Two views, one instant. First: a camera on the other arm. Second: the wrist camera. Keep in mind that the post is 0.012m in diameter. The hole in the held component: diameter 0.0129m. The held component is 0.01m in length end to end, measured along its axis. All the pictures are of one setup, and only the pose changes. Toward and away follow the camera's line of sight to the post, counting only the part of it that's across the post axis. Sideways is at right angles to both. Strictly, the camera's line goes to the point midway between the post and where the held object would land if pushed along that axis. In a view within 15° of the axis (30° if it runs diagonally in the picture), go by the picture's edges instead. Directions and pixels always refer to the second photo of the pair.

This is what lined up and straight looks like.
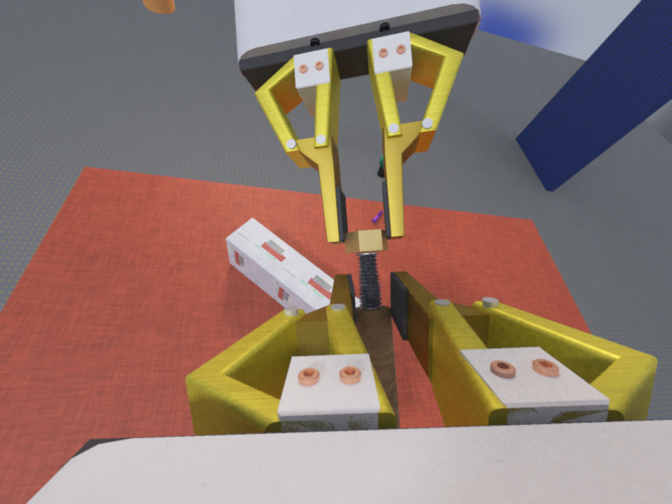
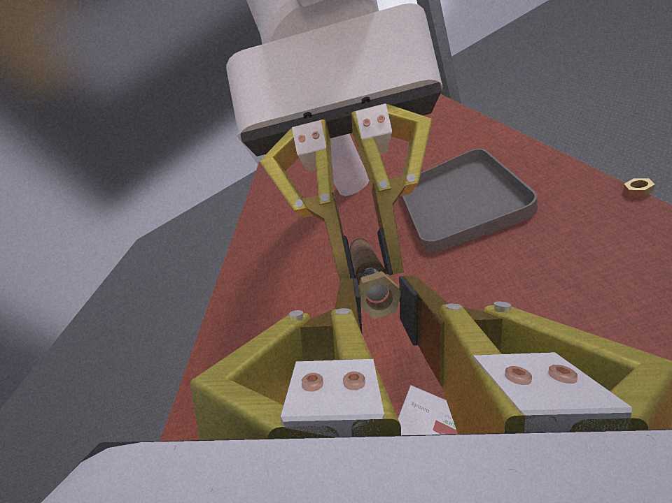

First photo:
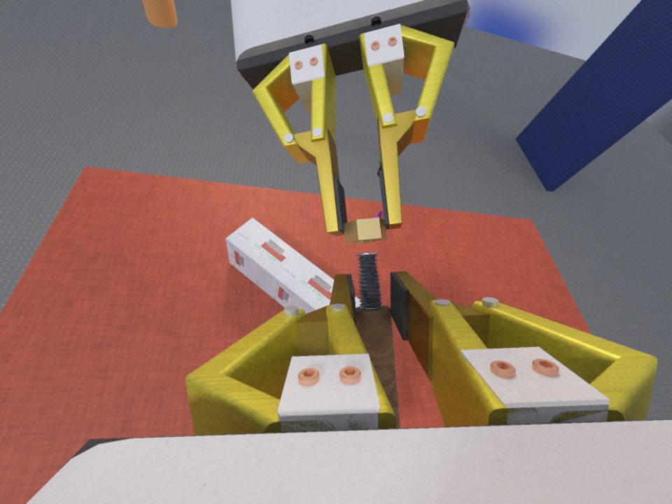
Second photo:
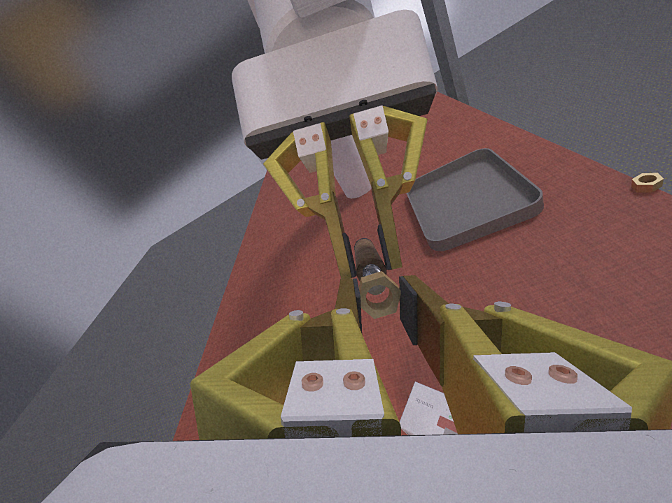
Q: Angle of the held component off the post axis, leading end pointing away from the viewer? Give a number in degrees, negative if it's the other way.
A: -1

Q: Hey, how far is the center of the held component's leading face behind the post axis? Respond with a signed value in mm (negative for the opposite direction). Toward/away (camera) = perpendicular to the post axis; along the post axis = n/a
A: +1.5
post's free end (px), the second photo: (375, 285)
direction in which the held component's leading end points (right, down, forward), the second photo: [0.03, -0.18, 0.98]
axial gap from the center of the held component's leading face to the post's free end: 6.0 mm

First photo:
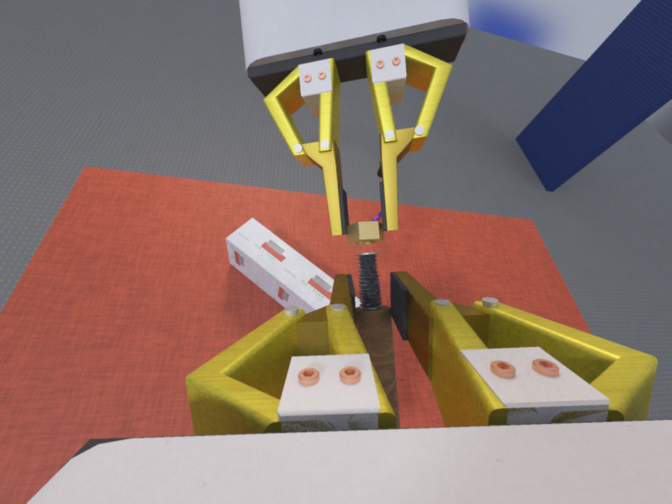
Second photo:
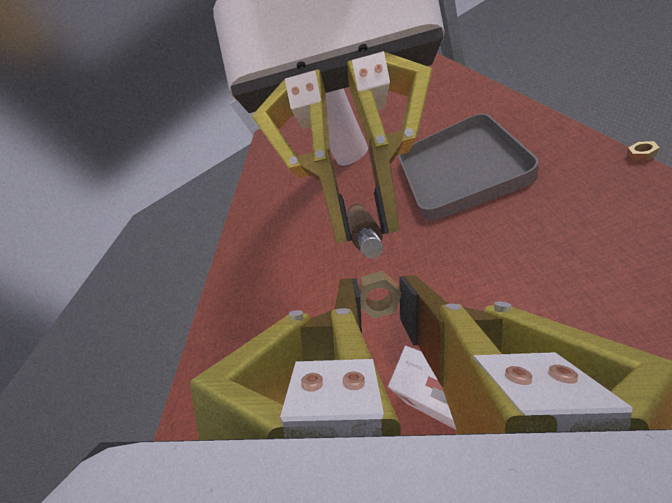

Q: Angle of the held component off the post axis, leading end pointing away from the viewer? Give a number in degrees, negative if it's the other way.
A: -5

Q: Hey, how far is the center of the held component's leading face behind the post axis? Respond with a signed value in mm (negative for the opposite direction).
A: +19.7
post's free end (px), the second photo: (372, 248)
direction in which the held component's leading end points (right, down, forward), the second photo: [0.02, -0.35, 0.94]
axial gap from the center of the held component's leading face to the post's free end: 6.5 mm

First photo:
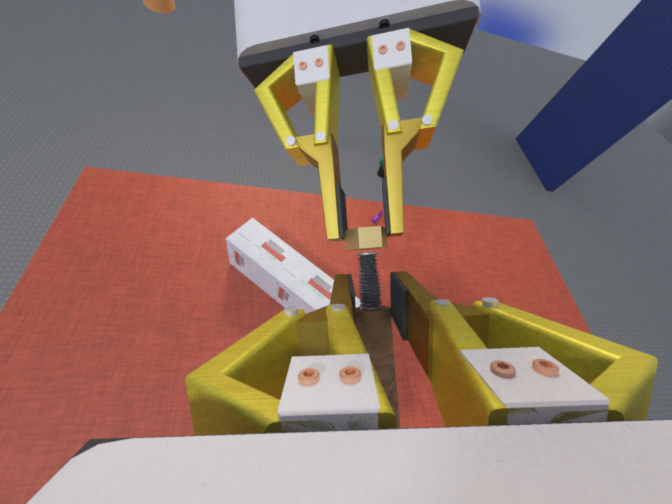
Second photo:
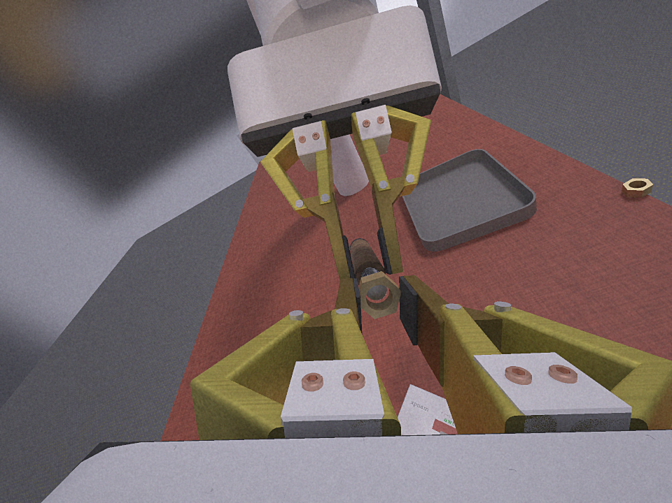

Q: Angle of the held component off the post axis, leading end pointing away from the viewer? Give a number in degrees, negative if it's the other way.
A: 0

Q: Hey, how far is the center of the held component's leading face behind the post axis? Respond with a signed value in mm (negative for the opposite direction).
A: -0.1
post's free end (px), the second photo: (376, 290)
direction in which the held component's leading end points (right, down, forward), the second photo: [0.03, -0.18, 0.98]
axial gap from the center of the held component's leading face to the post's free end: 1.9 mm

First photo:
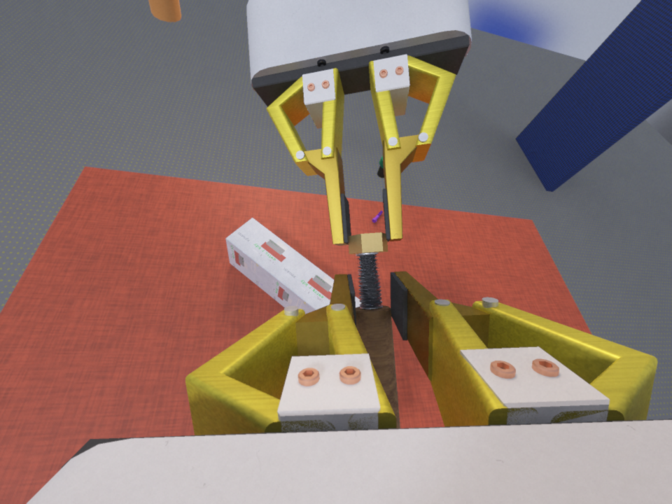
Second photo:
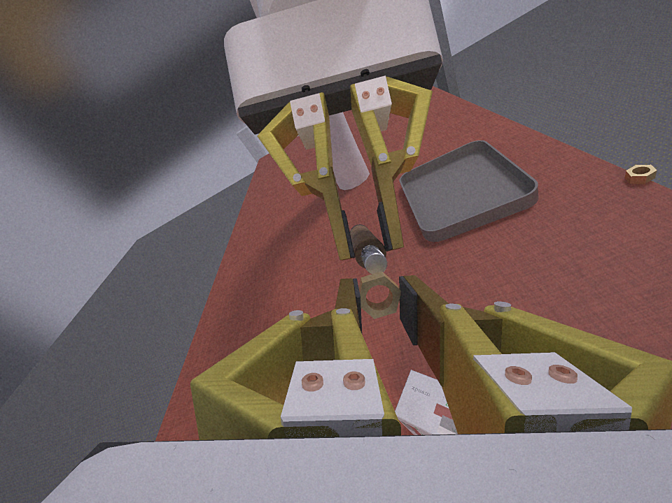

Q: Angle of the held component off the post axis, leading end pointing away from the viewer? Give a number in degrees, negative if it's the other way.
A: 0

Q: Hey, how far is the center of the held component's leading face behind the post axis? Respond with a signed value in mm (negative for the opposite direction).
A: +13.2
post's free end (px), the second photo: (376, 264)
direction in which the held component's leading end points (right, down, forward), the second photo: [0.03, -0.17, 0.98]
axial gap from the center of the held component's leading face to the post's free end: 0.1 mm
